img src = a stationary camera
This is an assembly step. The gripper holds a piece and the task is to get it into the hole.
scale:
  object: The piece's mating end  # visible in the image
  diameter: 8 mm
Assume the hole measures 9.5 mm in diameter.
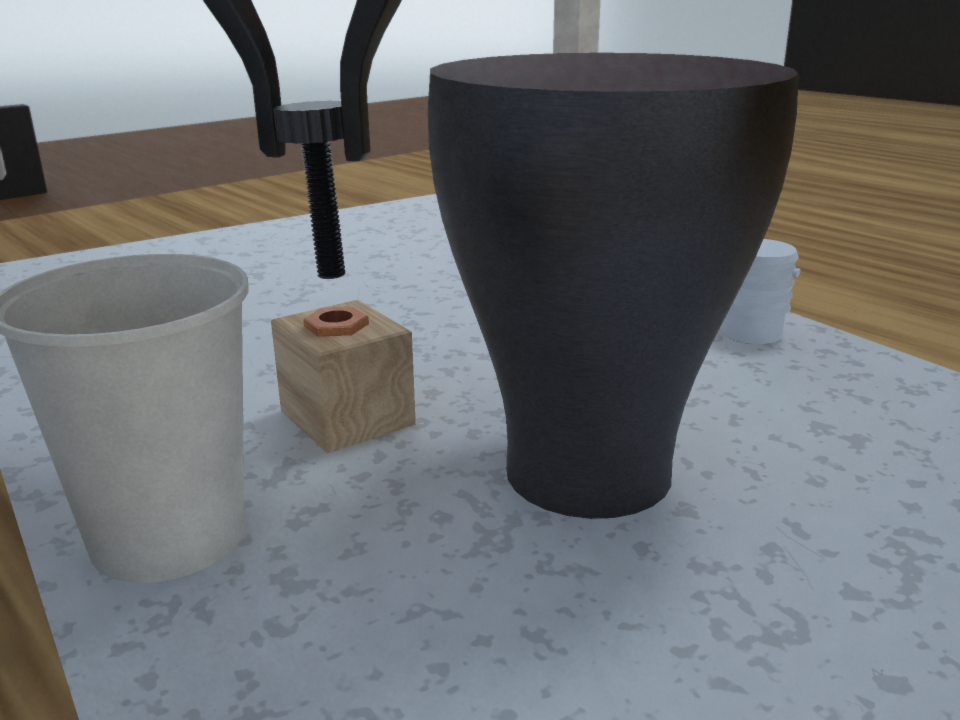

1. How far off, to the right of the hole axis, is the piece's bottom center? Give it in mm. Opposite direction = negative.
-0.2
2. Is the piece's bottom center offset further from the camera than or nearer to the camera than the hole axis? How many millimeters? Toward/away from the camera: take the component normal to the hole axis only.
0.3 mm further
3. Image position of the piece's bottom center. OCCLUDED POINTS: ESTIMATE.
(331, 275)
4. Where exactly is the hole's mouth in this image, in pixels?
(335, 316)
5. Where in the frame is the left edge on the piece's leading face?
(317, 276)
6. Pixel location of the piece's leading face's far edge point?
(331, 271)
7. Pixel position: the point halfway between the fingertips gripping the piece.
(315, 157)
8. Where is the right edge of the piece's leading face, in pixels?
(345, 273)
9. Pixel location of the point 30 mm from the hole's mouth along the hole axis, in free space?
(327, 211)
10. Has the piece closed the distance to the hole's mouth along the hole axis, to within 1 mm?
no
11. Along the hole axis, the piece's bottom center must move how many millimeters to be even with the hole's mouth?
12.1 mm
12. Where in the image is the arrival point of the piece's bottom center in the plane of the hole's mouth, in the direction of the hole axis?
(334, 316)
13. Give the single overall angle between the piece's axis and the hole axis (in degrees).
2
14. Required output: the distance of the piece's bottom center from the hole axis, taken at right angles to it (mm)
0.4
